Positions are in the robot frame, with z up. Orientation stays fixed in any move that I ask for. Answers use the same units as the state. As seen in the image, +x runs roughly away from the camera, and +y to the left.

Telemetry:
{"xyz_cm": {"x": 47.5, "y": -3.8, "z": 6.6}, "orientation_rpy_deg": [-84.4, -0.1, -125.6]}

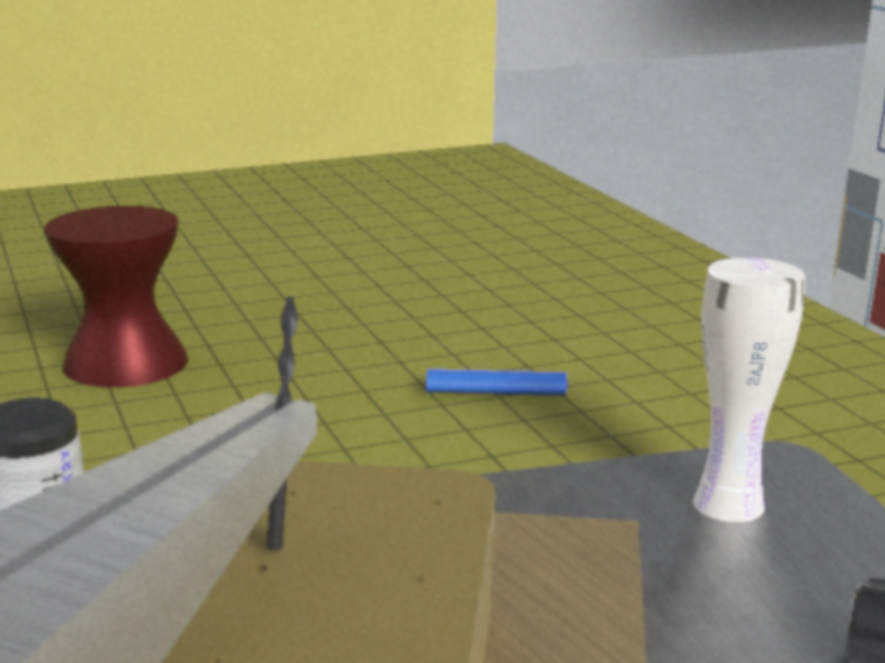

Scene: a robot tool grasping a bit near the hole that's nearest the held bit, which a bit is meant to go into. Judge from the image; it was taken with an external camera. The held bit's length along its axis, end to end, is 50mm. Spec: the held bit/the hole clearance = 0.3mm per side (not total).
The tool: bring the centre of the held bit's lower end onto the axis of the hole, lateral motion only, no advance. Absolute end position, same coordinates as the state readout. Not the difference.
{"x": 47.0, "y": -3.5, "z": 6.6}
